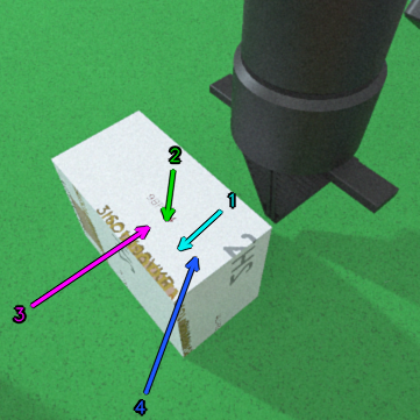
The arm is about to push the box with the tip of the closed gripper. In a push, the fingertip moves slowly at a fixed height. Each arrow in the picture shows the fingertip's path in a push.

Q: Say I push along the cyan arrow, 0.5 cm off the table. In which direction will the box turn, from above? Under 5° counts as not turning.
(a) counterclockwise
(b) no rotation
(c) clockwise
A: b
